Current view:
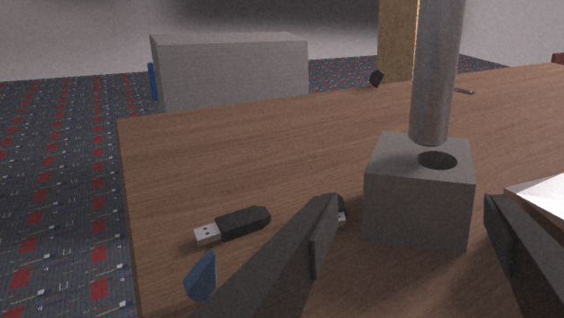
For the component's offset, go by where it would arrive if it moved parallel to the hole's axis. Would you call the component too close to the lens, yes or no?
No
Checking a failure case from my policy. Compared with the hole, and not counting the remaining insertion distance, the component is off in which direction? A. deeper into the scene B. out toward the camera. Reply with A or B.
A
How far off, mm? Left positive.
7.2 mm
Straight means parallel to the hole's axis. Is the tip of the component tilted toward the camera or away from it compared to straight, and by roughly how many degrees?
Away from the camera, 4°
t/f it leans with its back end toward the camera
true
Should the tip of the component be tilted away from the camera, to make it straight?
No
